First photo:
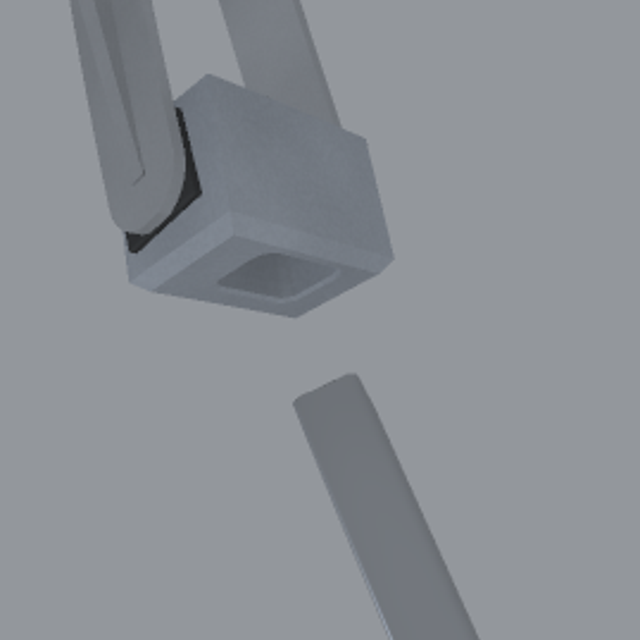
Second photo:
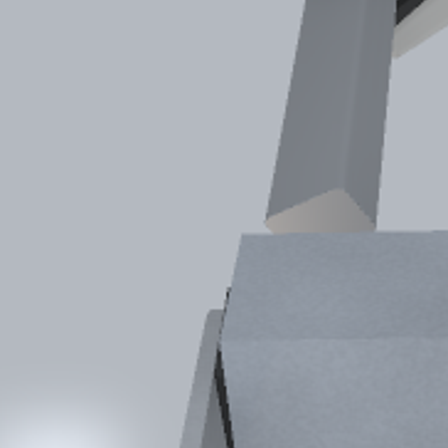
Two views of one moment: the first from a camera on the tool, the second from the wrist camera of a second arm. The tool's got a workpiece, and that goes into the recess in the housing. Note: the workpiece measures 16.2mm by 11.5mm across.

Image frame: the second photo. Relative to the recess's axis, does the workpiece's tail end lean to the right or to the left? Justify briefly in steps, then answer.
Leading end at (320, 225)
50 mm back along its center line: (345, 38)
If it were straight, that would be at (330, 105)
The difference has a component of 13.8 px to the right
At about 5.0 px/mm, that's 13.8 / 5.0 = 2.8 mm
Its tail end leans asin(2.8 / 50) = 3° that way, so its leading end points to the left
Answer: right

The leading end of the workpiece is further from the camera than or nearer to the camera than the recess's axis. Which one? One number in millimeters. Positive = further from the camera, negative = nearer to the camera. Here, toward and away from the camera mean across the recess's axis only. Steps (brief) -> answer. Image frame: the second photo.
The second photo: leading end at (320, 225), recess at (374, 291)
The first photo: leading end at (335, 406), recess at (278, 279)
Let g be the gap along the axis, d the offset away from the second photo's camera, and s the offset to the right in the second photo
s ≈ -8.8 mm
In the second photo it looks 10.9 mm out along the axis: 0.54 g - 0.84 d - 0.05 s = 10.9
In the first photo it looks 22.4 mm out along the axis: 0.92 g + 0.28 d - 0.28 s = 22.4
Solving: g = 21.3 mm, d = 1.2 mm
Answer: 1.2

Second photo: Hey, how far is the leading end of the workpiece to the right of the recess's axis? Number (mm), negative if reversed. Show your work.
Leading end at (320, 225), recess at (374, 291)
Gap along the axis ≈ 21.3 mm
Pushed straight in, it lands at (314, 297)
Its miss has a component of 59.5 px to the left
Scale that way ≈ 6.77 px/mm
Offset = 59.5 / 6.77 = 8.8 mm
Answer: -8.8

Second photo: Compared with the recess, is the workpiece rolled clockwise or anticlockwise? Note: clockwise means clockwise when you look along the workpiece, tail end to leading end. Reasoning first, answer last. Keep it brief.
Across its leading end, its midline runs from (281, 241) to (361, 208)
Matched to the recess, that would run from (271, 224) to (369, 227)
So it's rolled about 31° clockwise
Answer: clockwise

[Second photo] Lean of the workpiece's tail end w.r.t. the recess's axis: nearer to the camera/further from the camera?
nearer

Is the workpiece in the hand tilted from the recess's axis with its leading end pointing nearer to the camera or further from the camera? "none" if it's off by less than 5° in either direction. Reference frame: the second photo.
further

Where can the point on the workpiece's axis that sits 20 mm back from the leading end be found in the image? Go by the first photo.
(379, 509)

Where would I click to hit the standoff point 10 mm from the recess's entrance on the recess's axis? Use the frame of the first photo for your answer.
(288, 335)

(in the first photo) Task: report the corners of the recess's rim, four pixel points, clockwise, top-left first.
(210, 287), (266, 252), (343, 272), (288, 303)

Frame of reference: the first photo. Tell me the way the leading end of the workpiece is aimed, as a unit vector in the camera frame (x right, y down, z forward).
[-0.38, -0.83, 0.40]

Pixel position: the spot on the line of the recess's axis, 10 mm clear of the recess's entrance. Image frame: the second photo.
(374, 256)

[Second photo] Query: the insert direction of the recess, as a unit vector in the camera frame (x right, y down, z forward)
[0.01, 0.61, -0.79]

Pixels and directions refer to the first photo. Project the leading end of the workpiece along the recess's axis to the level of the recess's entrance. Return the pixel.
(311, 289)

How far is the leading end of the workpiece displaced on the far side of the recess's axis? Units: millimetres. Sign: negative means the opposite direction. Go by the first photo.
7.2

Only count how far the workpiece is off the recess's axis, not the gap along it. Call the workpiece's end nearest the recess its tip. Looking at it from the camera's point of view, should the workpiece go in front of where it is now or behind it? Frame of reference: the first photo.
front

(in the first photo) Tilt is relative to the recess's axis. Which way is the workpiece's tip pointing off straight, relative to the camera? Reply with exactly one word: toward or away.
away

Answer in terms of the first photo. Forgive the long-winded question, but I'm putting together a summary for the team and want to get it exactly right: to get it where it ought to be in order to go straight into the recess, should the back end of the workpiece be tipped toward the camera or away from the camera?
Away
